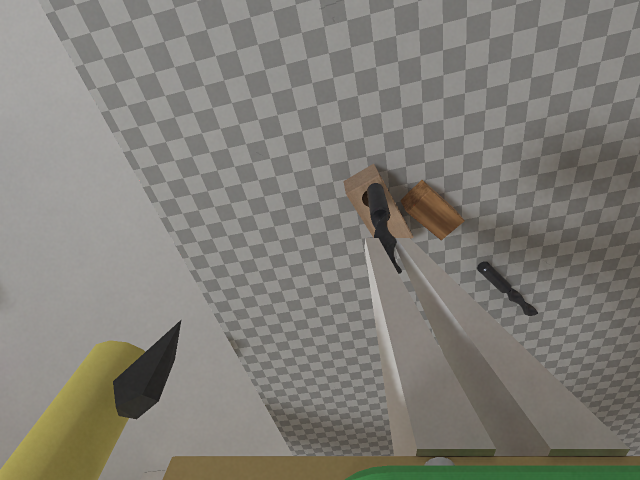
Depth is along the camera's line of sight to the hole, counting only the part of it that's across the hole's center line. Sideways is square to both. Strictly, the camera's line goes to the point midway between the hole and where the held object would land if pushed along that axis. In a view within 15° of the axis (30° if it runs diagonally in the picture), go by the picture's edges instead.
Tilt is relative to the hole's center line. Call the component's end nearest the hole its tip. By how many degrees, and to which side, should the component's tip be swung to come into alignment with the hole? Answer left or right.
4 degrees, left
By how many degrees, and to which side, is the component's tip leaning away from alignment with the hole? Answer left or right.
4 degrees, right
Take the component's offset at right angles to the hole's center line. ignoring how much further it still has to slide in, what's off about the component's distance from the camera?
it's too close
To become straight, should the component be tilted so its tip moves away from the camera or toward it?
It should be tilted so its tip moves toward the camera.
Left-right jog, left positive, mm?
4.2 mm
